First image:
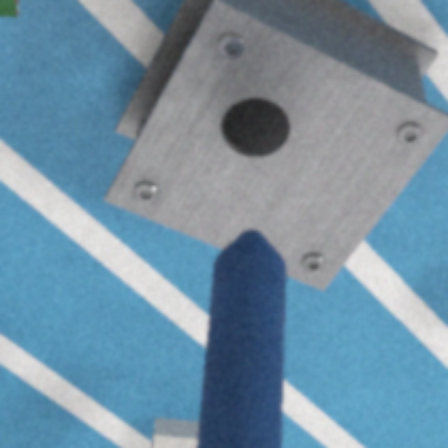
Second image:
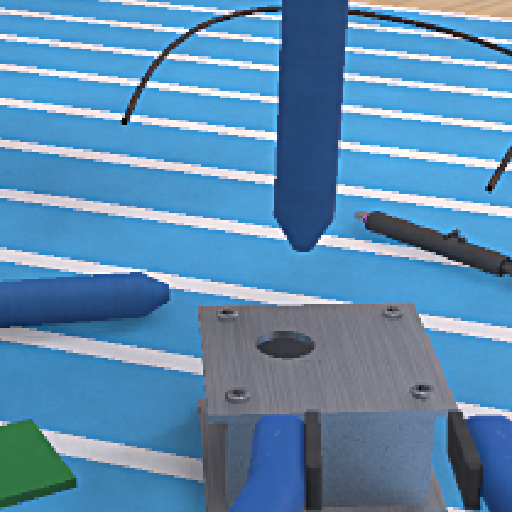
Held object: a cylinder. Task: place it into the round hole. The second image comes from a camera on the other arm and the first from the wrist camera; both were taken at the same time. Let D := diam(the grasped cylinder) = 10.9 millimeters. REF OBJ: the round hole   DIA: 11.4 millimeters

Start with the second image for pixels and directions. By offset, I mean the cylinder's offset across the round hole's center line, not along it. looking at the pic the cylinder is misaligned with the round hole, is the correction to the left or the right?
to the left
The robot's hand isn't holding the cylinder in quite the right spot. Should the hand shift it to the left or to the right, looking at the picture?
It should shift it to the left.
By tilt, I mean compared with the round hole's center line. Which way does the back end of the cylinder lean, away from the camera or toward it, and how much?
Toward the camera, 5 degrees.
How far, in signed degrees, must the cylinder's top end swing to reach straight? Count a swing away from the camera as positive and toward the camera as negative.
+5°
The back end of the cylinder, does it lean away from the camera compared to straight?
No
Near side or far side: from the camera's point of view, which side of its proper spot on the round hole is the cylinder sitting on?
Near side
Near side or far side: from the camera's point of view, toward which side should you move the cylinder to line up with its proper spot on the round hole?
Far side
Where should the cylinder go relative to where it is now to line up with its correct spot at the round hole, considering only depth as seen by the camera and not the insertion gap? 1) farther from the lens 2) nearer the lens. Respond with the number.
1
